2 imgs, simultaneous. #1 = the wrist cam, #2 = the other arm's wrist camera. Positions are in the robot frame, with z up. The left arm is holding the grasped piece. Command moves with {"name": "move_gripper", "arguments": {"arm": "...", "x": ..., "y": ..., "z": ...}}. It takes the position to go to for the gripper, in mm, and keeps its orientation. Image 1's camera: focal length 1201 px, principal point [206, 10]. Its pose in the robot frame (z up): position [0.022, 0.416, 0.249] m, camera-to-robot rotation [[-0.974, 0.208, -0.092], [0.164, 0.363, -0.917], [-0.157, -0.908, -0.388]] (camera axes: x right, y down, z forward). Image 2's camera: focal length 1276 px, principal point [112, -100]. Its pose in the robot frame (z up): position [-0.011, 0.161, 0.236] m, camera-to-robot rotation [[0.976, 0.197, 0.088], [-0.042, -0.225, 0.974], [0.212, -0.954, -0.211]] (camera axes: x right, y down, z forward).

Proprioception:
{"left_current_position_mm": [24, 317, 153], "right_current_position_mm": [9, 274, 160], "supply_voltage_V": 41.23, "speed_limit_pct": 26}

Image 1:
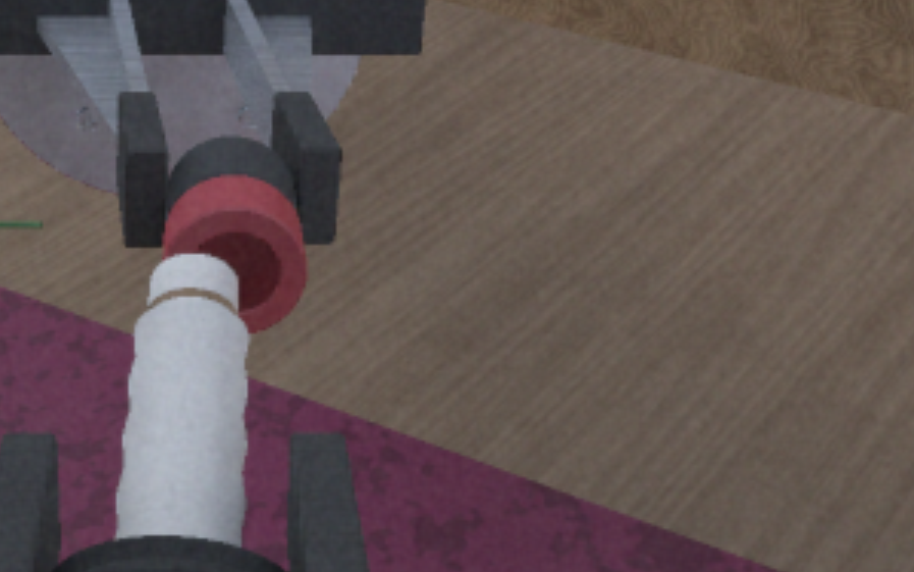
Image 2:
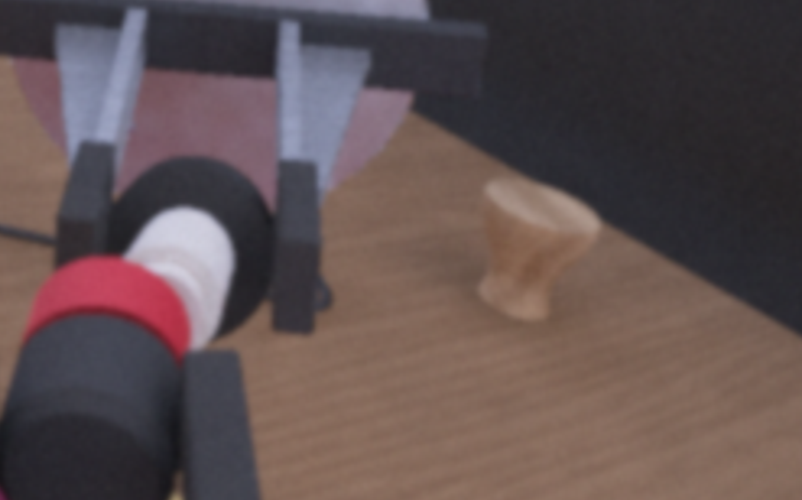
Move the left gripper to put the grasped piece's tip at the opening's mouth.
{"name": "move_gripper", "arguments": {"arm": "left", "x": 19, "y": 316, "z": 152}}
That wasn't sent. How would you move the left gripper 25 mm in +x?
{"name": "move_gripper", "arguments": {"arm": "left", "x": 49, "y": 317, "z": 153}}
